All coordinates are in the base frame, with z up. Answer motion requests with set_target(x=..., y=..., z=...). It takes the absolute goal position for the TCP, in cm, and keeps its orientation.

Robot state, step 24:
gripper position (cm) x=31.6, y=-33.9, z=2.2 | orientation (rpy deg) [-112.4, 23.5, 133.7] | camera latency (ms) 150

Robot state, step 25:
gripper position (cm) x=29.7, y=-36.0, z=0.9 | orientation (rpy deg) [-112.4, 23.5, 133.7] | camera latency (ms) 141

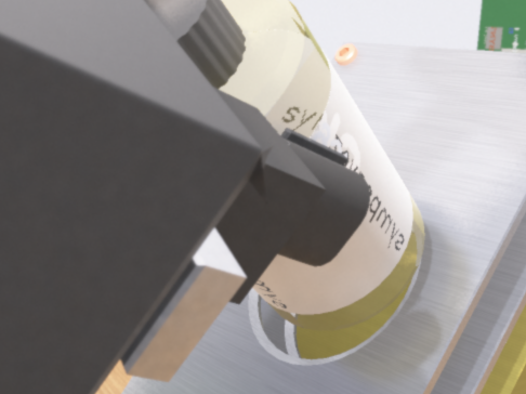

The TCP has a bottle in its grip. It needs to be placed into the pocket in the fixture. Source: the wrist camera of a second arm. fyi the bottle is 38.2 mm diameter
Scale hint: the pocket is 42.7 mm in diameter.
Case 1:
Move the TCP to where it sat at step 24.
set_target(x=31.6, y=-33.9, z=2.2)
